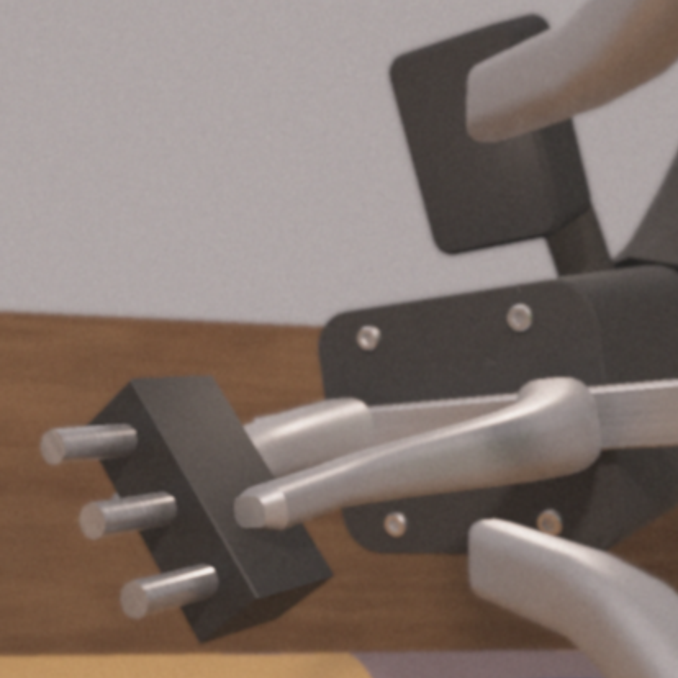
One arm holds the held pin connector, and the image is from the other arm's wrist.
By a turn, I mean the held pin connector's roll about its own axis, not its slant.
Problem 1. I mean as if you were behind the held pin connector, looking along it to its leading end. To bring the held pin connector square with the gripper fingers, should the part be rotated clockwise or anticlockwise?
anticlockwise
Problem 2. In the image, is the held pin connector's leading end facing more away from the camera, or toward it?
toward
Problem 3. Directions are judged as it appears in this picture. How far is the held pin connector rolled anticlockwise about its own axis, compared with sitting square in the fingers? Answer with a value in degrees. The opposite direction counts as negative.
+31.8
